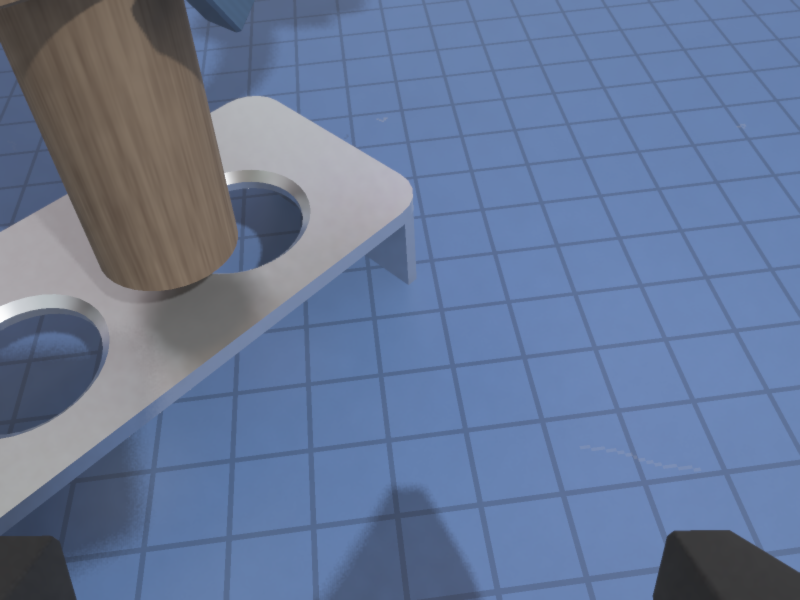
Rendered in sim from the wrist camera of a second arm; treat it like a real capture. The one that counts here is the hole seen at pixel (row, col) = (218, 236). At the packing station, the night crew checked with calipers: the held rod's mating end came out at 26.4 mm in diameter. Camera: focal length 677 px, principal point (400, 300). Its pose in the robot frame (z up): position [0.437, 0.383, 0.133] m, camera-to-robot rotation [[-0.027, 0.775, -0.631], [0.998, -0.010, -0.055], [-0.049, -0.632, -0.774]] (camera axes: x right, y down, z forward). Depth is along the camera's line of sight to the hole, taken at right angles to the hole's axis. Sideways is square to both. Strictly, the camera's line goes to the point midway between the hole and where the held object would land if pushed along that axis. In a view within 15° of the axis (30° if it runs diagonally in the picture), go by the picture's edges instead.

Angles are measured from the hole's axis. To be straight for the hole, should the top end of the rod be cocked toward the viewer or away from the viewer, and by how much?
Toward the viewer, 4°
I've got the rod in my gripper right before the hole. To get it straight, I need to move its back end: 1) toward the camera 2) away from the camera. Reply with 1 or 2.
1
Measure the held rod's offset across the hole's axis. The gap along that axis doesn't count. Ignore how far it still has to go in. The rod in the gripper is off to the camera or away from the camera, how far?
To the camera, 12.2 mm.
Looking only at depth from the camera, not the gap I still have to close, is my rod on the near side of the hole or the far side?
It's on the near side.
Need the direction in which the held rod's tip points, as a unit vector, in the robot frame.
[0.09, -0.04, -1.00]
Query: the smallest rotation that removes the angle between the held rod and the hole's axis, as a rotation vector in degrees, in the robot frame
[2, 5, 0]
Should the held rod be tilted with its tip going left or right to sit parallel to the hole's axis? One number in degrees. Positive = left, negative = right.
-4
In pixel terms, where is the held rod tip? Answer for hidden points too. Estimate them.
(169, 243)
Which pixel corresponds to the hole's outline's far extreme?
(219, 180)
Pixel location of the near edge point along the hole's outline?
(255, 261)
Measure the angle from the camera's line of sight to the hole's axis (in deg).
49°
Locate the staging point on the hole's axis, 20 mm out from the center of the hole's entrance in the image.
(212, 145)
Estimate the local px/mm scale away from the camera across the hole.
3.1
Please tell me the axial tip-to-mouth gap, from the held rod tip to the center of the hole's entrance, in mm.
10.3 mm
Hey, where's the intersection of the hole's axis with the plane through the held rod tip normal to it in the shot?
(224, 182)
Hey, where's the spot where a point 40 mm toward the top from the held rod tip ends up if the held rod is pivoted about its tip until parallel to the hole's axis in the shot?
(84, 54)
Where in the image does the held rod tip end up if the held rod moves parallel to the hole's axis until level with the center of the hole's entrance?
(184, 277)
